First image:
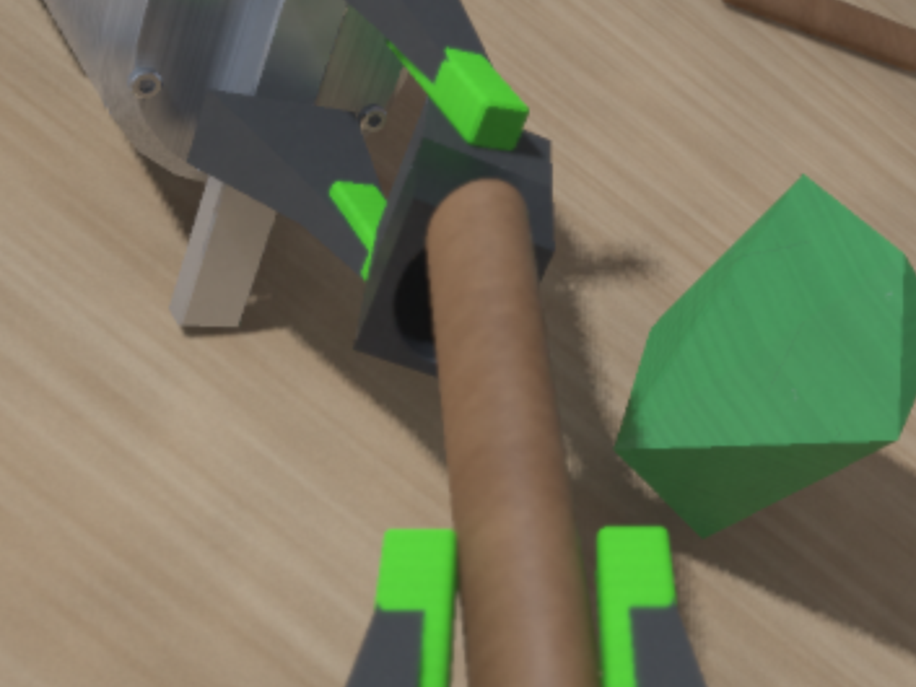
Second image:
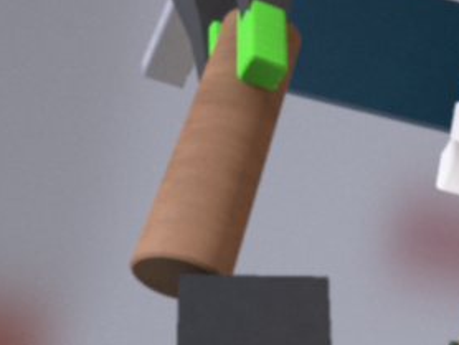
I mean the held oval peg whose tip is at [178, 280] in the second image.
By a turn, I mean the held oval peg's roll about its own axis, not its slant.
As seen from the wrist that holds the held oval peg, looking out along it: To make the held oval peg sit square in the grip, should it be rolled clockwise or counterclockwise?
counterclockwise
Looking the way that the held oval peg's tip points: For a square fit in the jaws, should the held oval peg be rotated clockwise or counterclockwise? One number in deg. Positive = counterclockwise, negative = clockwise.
19
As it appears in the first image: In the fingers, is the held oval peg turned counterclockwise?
no
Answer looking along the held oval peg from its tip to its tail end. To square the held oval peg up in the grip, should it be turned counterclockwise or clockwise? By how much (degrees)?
19 deg clockwise
